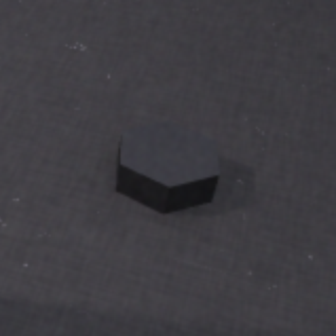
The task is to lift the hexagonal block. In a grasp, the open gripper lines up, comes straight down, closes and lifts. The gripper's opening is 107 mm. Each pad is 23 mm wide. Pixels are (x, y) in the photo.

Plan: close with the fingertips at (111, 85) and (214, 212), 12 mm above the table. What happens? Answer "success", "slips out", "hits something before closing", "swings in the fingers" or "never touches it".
success
